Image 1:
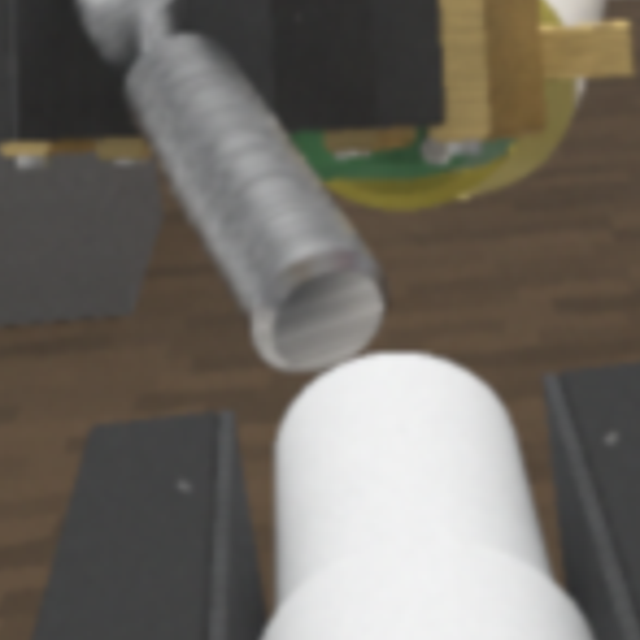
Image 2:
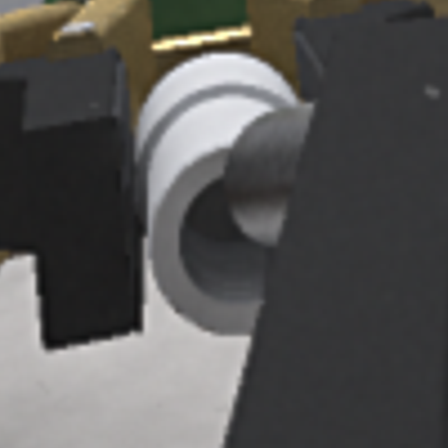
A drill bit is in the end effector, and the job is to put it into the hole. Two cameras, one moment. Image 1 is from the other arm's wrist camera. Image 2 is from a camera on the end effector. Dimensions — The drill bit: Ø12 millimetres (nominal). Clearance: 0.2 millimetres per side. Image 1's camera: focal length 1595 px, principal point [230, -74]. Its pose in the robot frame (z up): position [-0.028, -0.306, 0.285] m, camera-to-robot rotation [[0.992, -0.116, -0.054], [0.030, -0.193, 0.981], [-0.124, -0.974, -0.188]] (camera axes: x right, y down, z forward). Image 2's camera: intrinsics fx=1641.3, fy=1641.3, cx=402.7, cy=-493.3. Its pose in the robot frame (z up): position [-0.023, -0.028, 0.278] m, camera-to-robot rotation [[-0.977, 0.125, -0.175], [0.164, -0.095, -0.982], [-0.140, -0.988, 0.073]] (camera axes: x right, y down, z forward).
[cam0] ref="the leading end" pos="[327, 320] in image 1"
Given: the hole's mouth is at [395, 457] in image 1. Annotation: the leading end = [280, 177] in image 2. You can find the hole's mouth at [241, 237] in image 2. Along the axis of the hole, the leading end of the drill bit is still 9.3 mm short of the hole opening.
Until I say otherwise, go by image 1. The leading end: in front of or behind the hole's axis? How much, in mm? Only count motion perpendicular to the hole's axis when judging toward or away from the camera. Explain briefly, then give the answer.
Image 1: leading end at [327, 320], hole at [395, 457]
Image 2: leading end at [280, 177], hole at [241, 237]
Let g be the gap along the axis, d the offset away from image 1's camera, and s the offset to the right in image 1
s ≈ -4.2 mm
In image 1 it looks 11.0 mm out along the axis: 0.56 g - 0.83 d - 0.02 s = 11.0
In image 2 it looks -4.0 mm out along the axis: 0.25 g + 0.97 d - 0.07 s = -4.0
Solving: g = 9.4 mm, d = -6.8 mm
Answer: 6.8 mm in front

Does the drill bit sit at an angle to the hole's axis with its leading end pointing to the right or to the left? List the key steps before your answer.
Leading end at [327, 320]
50 mm back along its center line: [154, 44]
If it were straight, that would be at [310, 93]
The difference has a component of 147.0 px to the left
At about 9.14 px/mm, that's 147.0 / 9.14 = 16.1 mm
Its back end leans asin(16.1 / 50) = 19° that way, so its leading end points to the right
Answer: Right

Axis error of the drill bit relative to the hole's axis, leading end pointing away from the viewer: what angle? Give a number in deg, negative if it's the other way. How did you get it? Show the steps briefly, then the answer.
Leading end at [327, 320]
50 mm back along its center line: [154, 44]
If it were straight, that would be at [310, 93]
The difference has a component of 75.5 px toward the viewer
At about 8.56 px/mm, that's 75.5 / 8.56 = 8.8 mm
Its back end leans asin(8.8 / 50) = 10° that way, so its leading end points away from the viewer
Answer: 10
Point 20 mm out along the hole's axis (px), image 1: [377, 324]
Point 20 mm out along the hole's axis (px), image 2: [254, 298]
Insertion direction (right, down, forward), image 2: [-0.15, 0.17, 0.97]
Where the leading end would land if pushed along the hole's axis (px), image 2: [273, 156]
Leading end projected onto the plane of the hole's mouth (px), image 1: [332, 383]
